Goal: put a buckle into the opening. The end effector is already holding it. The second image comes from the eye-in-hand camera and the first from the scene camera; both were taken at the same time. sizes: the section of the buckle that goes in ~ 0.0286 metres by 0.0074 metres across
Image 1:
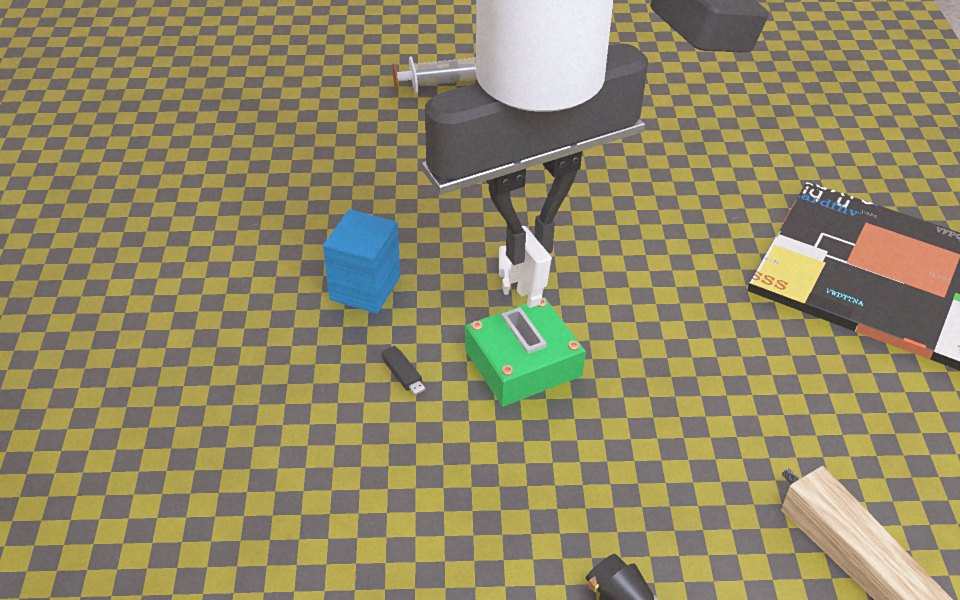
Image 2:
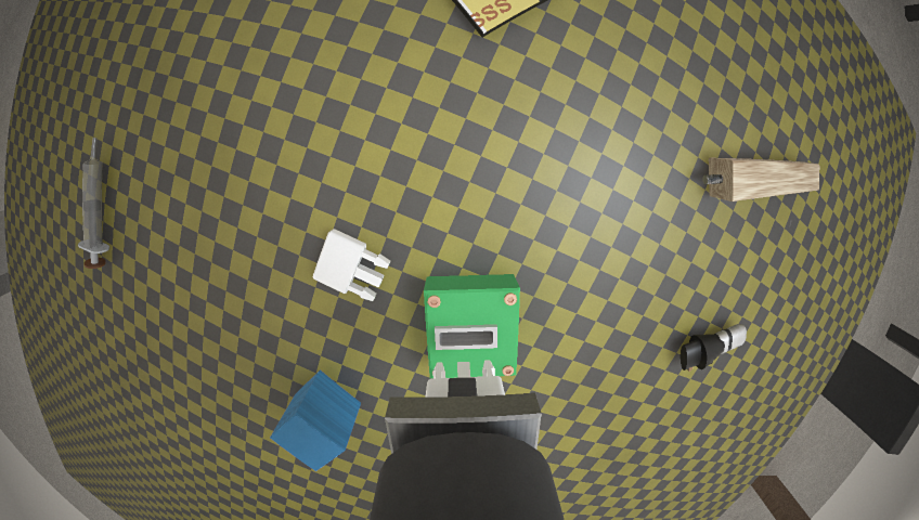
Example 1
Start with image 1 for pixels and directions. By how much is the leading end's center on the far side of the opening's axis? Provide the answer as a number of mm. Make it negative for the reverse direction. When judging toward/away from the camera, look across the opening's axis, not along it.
+1.9
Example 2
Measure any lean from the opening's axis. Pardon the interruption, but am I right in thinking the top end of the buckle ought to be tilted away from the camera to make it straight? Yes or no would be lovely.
No
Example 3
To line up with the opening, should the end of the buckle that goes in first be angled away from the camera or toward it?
away
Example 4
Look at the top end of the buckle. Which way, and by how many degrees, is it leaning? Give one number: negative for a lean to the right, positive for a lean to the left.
-3°
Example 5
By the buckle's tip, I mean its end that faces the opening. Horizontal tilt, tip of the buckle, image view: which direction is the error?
Left
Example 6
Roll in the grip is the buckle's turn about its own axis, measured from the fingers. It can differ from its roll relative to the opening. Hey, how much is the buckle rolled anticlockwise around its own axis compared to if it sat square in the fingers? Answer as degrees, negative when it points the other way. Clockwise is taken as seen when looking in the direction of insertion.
+1
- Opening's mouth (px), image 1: (523, 328)
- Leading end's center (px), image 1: (524, 292)
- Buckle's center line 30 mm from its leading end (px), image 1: (529, 255)
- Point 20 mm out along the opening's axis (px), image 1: (525, 306)
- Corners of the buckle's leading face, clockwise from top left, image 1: (508, 280), (519, 277), (540, 304), (529, 307)
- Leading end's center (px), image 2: (463, 368)
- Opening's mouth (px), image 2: (466, 338)
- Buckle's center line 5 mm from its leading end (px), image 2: (463, 373)
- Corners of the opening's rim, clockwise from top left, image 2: (438, 332), (493, 330), (493, 344), (439, 346)
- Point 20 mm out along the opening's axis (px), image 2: (467, 357)
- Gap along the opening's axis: 29.7 mm
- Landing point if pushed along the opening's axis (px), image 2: (462, 338)
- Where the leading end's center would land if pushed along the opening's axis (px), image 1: (522, 326)
